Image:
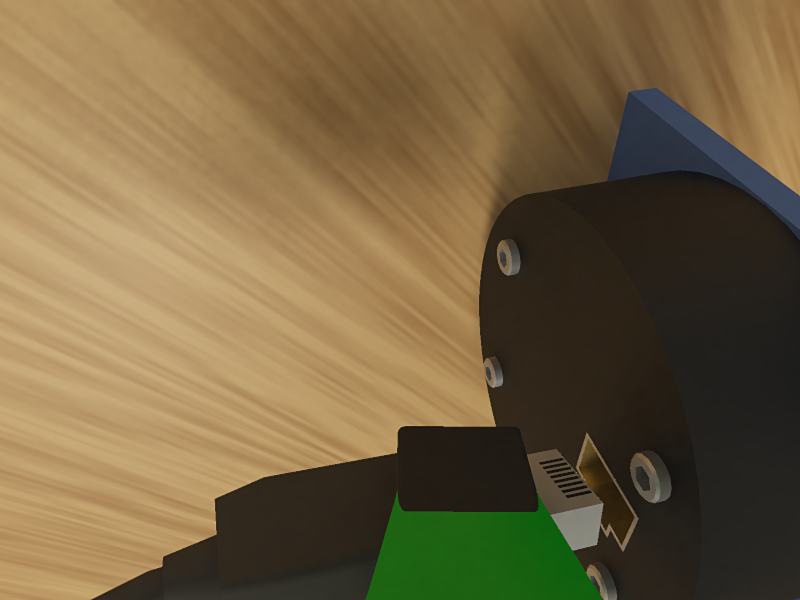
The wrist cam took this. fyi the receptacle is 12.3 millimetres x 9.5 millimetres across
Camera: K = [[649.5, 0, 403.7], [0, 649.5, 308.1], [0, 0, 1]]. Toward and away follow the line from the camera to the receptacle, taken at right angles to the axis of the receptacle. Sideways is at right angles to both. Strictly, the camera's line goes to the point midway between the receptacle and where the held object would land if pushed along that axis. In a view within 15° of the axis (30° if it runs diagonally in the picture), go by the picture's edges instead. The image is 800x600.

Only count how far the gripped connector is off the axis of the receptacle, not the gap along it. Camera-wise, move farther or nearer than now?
Farther
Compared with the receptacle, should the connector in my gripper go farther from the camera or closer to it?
It should go farther from the camera.
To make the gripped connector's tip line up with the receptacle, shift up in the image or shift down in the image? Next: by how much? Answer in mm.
0.4 mm down
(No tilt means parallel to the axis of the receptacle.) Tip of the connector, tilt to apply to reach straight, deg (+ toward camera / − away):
5°
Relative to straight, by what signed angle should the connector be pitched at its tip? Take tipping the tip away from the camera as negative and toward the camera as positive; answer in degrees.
+5°
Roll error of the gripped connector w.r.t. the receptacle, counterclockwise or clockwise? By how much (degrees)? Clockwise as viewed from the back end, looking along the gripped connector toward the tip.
18 degrees counterclockwise
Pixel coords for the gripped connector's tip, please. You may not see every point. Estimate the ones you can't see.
(577, 494)
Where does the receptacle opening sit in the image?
(604, 490)
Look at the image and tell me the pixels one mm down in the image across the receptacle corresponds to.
7.9
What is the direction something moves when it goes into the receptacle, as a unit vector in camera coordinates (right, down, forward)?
[0.96, -0.19, 0.20]
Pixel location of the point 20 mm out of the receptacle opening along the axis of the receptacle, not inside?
(464, 528)
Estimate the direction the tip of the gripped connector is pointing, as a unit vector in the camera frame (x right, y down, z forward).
[0.96, -0.12, 0.27]
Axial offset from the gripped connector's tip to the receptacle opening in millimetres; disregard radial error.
4.2 mm
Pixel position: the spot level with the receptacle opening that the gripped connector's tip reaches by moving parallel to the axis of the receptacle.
(605, 486)
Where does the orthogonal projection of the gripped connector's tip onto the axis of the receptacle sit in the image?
(576, 498)
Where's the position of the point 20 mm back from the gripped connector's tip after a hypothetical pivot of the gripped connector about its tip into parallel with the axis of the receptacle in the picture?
(433, 532)
